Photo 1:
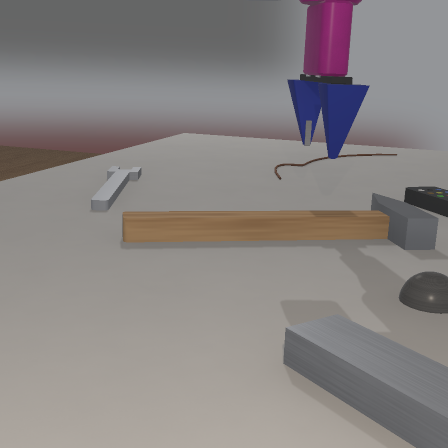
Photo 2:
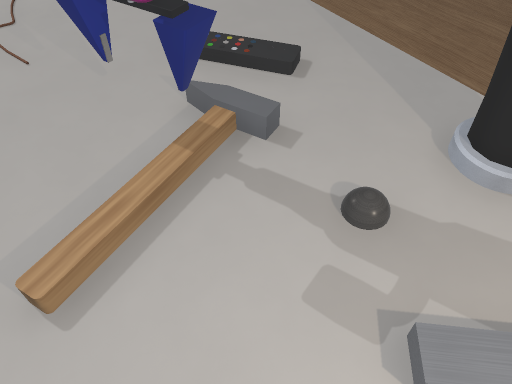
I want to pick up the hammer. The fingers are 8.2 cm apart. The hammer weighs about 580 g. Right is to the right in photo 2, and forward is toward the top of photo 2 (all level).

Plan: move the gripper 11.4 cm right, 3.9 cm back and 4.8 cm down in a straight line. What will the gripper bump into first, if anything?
Nothing
